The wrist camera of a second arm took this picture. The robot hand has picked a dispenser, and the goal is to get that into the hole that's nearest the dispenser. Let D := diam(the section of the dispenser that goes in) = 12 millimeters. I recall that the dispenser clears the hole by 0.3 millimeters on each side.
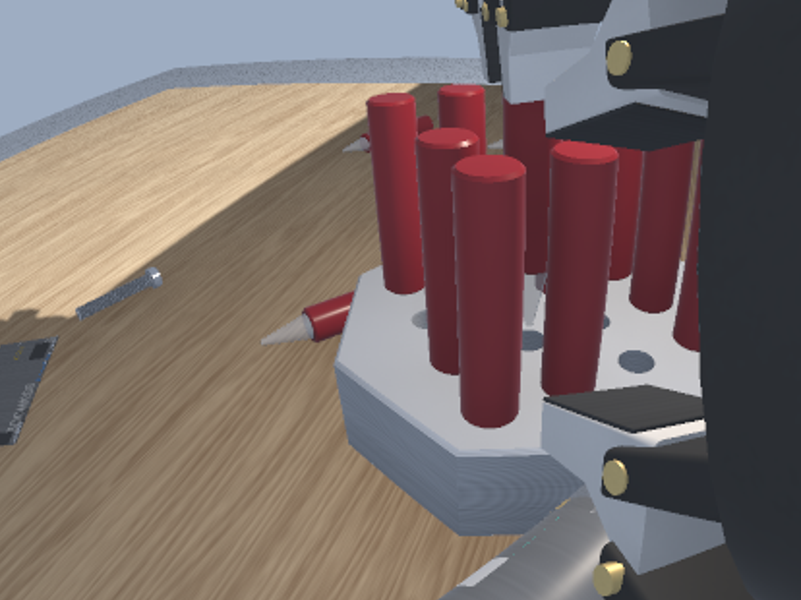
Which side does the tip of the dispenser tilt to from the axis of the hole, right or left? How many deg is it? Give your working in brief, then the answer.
Tip at [529, 324]
50 mm back along its center line: [532, 184]
If it were straight, that would be at [532, 184]
The difference has a component of 0.2 px left
At about 3.35 px/mm, that's 0.2 / 3.35 = 0.1 mm
Its tail end leans asin(0.1 / 50) = 0° that way
=> 0°
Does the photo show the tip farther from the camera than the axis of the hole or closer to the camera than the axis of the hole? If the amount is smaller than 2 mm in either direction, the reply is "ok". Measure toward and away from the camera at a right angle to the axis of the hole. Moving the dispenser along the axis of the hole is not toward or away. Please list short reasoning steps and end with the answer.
Tip at [529, 324], hole at [528, 340]
Gap along the axis ≈ 6.5 mm
Pushed straight in, it lands at [528, 339]
Its miss has a component of 0.2 px farther from the camera
Scale that way ≈ 1.73 px/mm
Offset = 0.2 / 1.73 = 0.1 mm
=> ok
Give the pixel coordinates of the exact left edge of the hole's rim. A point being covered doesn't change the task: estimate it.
[510, 339]
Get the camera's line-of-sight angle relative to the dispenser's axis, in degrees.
55°
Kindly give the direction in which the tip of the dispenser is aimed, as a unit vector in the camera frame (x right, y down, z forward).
[0.07, 0.89, 0.46]
